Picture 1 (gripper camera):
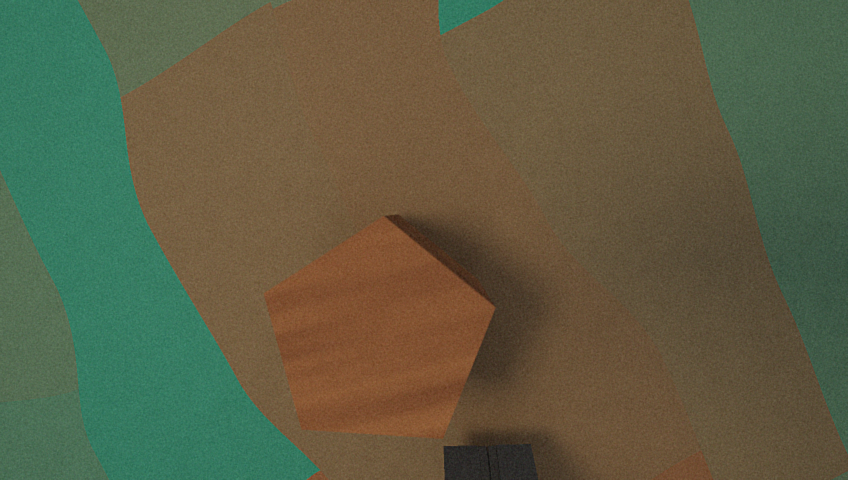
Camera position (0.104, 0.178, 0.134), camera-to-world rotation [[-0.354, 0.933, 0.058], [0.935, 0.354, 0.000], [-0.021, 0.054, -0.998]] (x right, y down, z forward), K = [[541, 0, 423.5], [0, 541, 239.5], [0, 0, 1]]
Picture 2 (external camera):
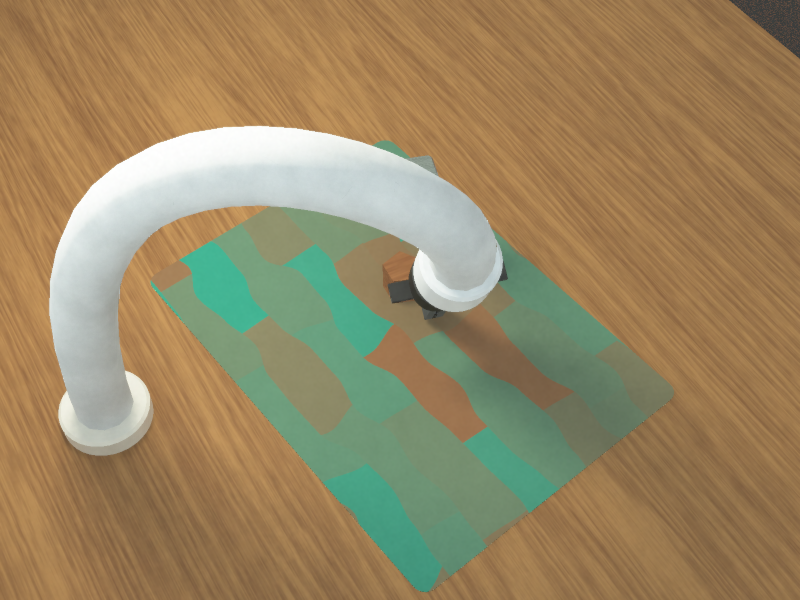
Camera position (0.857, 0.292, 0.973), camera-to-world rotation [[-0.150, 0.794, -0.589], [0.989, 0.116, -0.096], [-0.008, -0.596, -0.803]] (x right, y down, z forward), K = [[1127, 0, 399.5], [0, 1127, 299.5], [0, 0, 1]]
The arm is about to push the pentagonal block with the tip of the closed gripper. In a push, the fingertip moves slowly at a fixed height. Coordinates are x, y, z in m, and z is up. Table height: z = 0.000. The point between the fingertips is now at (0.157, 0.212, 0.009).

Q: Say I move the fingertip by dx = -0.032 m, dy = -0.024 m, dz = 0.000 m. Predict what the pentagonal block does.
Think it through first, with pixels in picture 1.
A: The push goes from (486, 474) to (439, 312).
In picture 1, it goes mostly up.
The center of mass is at (386, 316). Projected to the push's height, it's at (390, 307).
The push's line passes right of the center of mass.
Pushing up, right of the center of mass, turns it counterclockwise.
Answer: It slides, and turns counterclockwise by about 25° (seen from above).
